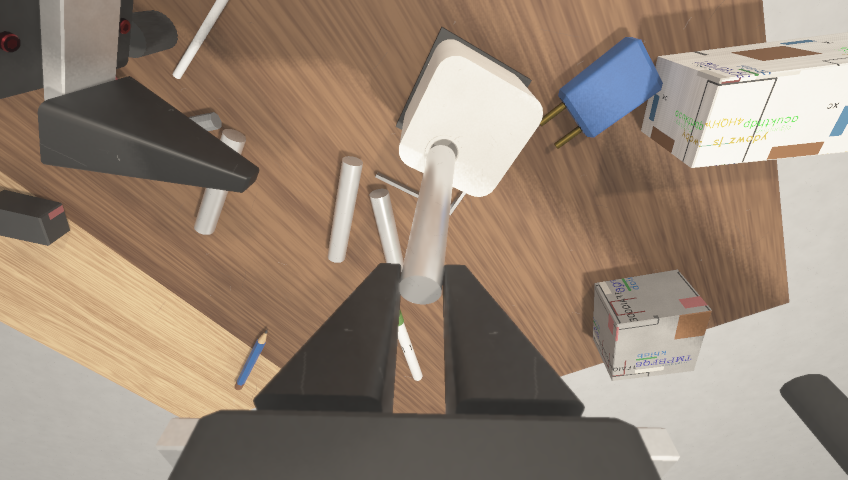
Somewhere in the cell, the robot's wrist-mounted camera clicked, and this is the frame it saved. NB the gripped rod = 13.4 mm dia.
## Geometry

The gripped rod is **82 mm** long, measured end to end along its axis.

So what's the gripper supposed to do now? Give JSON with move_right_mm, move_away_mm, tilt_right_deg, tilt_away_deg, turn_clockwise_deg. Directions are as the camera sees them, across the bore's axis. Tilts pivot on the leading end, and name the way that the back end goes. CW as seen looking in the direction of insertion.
{"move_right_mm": 1.3, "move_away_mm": 1.1, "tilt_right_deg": 6, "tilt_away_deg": -5, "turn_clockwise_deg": 0}
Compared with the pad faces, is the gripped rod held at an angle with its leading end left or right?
right
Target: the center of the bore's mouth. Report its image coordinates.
(443, 153)
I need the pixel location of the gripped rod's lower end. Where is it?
(441, 158)
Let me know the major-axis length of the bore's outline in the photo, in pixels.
28 px
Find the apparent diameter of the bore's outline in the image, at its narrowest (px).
26 px
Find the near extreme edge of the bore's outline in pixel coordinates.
(442, 140)
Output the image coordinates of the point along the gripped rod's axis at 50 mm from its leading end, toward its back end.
(430, 224)
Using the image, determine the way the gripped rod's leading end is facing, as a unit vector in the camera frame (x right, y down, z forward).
[0.11, -0.66, 0.74]
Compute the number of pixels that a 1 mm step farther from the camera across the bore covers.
1.9
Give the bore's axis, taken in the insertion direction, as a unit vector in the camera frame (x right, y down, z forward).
[0.01, -0.59, 0.81]
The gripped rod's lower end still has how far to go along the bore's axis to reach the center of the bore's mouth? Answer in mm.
8 mm
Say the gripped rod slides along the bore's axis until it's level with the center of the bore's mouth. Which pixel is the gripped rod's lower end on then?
(440, 151)
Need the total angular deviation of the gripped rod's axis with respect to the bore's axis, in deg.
8°
